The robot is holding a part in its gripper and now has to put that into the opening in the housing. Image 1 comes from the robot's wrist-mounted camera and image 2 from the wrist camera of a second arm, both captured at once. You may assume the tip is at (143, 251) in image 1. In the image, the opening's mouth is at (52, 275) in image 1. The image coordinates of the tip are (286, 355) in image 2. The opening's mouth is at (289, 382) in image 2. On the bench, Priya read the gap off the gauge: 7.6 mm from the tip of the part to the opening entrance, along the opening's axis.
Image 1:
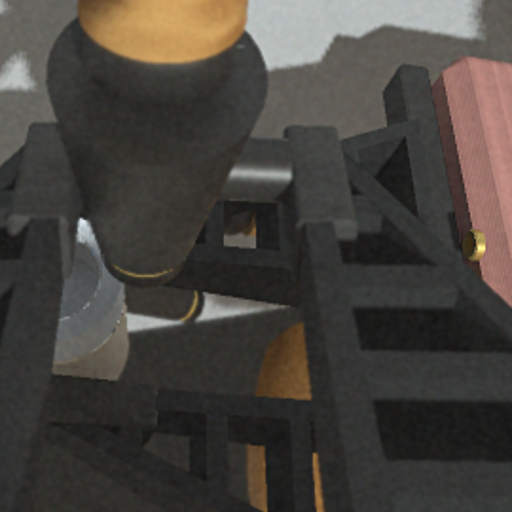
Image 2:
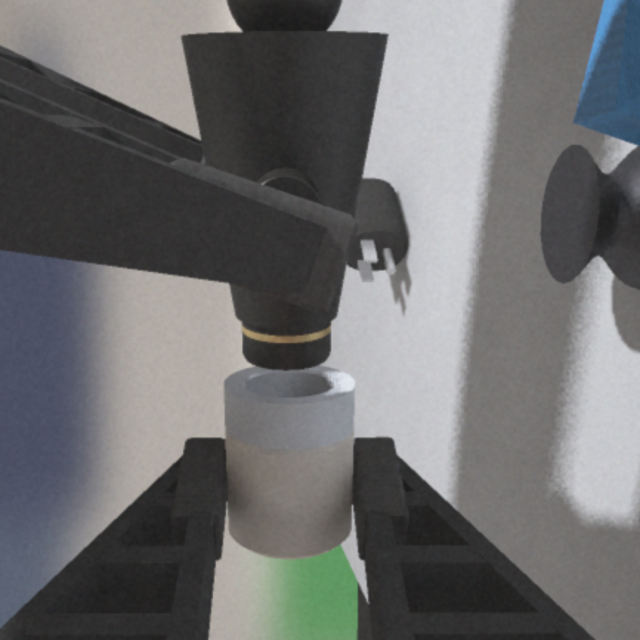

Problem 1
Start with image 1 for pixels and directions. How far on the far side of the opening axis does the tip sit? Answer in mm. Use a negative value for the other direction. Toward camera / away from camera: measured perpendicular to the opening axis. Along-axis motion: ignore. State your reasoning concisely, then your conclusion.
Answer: Image 1: tip at (143, 251), opening at (52, 275)
Image 2: tip at (286, 355), opening at (289, 382)
Let g be the gap along the axis, d the offset away from image 1's camera, and s the offset to the right in image 1
s ≈ 12.3 mm
In image 1 it looks 0.4 mm out along the axis: 0.47 g + 0.88 d - 0.08 s = 0.4
In image 2 it looks 3.3 mm out along the axis: 0.95 g + 0.05 d - 0.31 s = 3.3
Solving: g = 7.6 mm, d = -2.5 mm
So: -2.5
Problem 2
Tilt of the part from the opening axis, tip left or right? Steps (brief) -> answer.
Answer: Tip at (143, 251)
30 mm back along its center line: (154, 113)
If it were straight, that would be at (136, 112)
The difference has a component of 17.5 px right
At about 9.45 px/mm, that's 17.5 / 9.45 = 1.9 mm
Its back end leans asin(1.9 / 30) = 4° that way, so its tip points left
So: left
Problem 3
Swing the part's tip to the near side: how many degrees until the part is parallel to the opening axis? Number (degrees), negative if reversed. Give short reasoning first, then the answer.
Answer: Tip at (143, 251)
30 mm back along its center line: (154, 113)
If it were straight, that would be at (136, 112)
The difference has a component of 2.7 px to the near side
At about 7.62 px/mm, that's 2.7 / 7.62 = 0.4 mm
Its back end leans asin(0.4 / 30) = 1° that way, so its tip points to the far side
So: 1
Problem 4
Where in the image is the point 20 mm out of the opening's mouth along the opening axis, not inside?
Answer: (36, 197)
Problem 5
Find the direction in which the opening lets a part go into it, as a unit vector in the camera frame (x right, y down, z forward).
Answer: [0.01, 0.62, 0.78]
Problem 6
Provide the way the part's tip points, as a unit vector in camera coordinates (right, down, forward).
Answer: [-0.06, 0.62, 0.78]
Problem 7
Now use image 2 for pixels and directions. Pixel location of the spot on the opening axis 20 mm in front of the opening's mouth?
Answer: (288, 242)
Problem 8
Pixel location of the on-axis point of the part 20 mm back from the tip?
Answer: (285, 193)
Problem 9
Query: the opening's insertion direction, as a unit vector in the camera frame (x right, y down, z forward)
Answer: [0.01, 0.95, 0.32]
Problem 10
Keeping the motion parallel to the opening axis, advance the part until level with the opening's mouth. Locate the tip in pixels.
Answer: (286, 412)
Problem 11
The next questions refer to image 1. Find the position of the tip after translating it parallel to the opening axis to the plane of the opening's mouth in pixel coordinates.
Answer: (144, 278)
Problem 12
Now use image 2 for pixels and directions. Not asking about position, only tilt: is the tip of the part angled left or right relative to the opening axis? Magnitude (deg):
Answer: 0 deg
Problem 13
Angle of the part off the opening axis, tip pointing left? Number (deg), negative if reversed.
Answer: 0
